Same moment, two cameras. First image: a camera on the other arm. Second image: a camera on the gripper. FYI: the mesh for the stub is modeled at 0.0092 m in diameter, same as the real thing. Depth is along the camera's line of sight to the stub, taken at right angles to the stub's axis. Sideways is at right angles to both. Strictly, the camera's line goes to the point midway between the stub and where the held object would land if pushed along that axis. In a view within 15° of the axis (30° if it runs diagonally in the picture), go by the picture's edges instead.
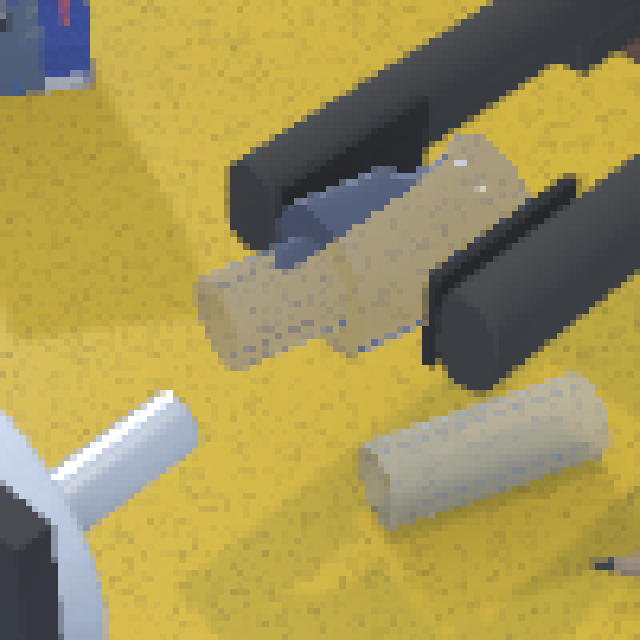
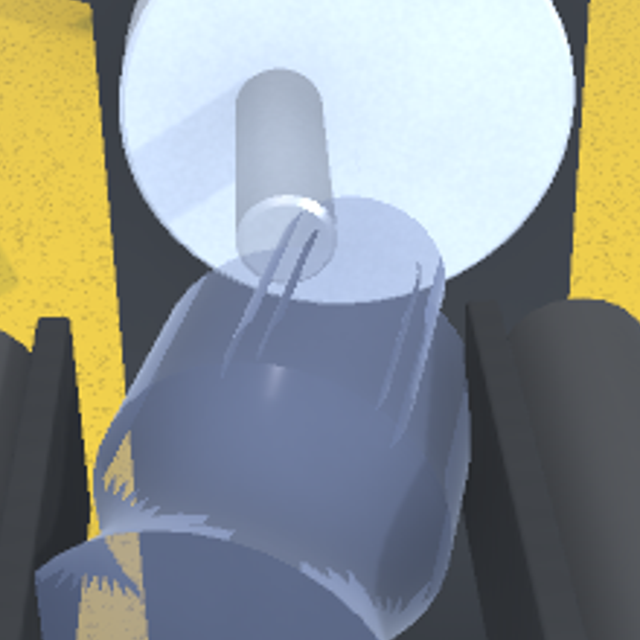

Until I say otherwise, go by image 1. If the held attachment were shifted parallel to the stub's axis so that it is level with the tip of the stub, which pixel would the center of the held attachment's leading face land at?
(150,372)
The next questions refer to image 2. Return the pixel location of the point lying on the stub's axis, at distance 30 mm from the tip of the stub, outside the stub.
(299,450)
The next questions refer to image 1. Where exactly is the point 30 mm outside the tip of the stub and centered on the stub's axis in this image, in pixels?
(327,311)
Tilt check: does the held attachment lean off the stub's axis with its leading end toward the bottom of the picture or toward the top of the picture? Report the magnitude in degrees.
Up, 11°
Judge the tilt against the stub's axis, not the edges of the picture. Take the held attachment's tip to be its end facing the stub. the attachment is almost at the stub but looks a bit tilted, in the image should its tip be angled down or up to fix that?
its tip should be angled down.
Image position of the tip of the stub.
(179,419)
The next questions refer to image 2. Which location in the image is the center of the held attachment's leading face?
(359,271)
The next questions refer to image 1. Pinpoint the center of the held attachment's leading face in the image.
(218,324)
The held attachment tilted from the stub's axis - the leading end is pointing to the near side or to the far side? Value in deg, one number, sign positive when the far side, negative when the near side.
+10
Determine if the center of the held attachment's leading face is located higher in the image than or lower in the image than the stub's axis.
Higher
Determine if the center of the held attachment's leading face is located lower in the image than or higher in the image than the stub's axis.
Higher
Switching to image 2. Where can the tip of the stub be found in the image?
(286,243)
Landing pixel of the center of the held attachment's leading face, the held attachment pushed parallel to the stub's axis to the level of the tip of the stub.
(349,193)
